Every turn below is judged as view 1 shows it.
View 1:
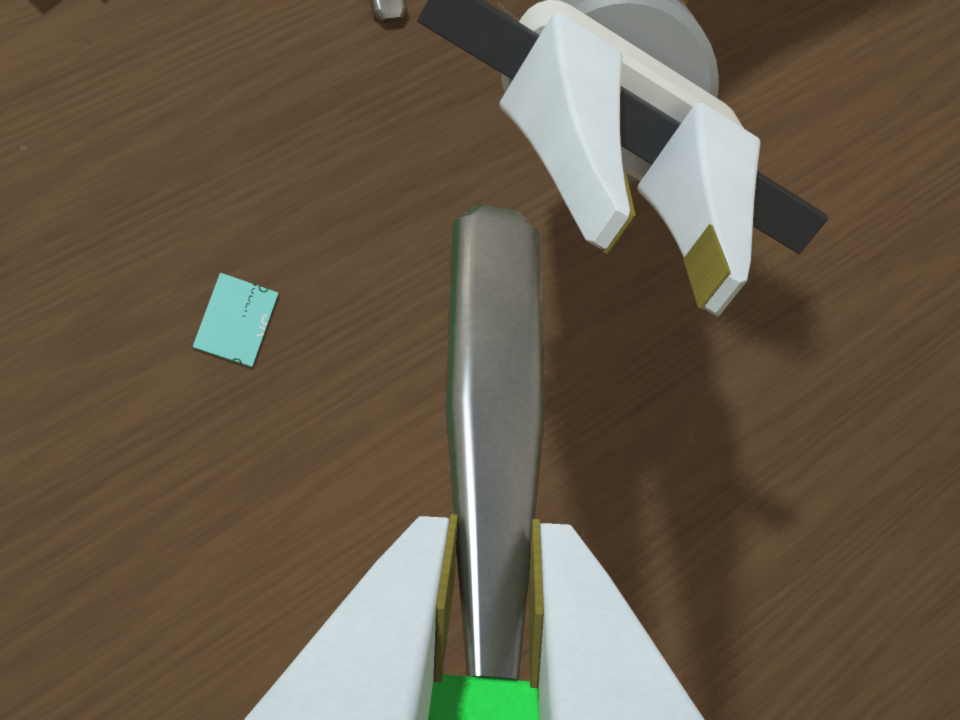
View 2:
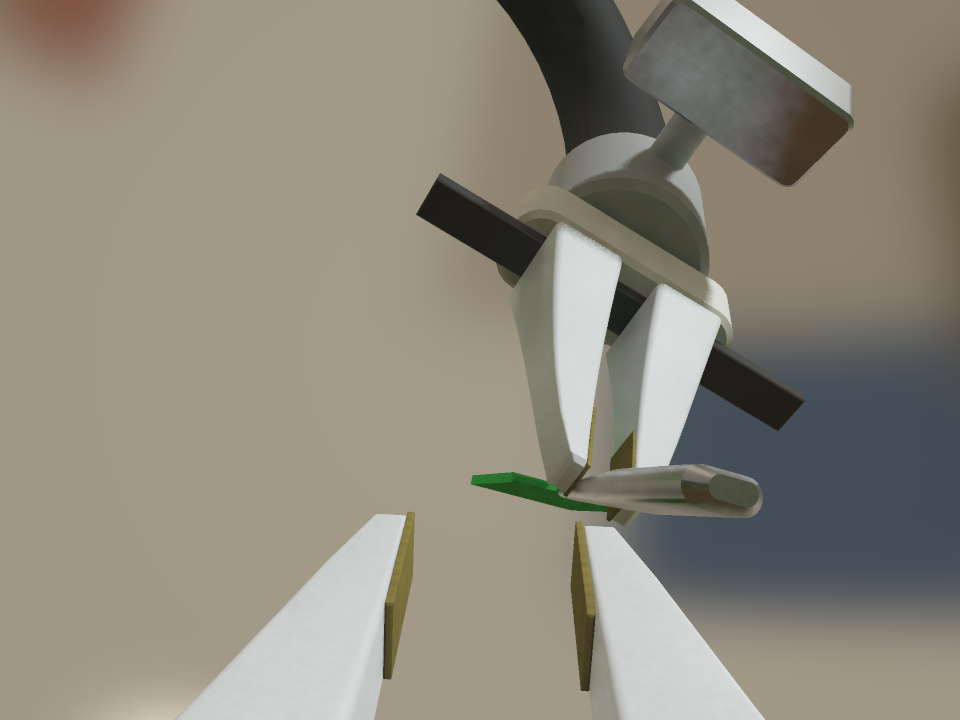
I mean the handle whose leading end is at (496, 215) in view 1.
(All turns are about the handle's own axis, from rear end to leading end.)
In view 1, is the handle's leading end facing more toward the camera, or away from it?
Away
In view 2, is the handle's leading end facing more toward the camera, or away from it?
Toward
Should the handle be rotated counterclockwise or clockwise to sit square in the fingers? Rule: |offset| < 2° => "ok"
Counterclockwise
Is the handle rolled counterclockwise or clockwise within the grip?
Clockwise
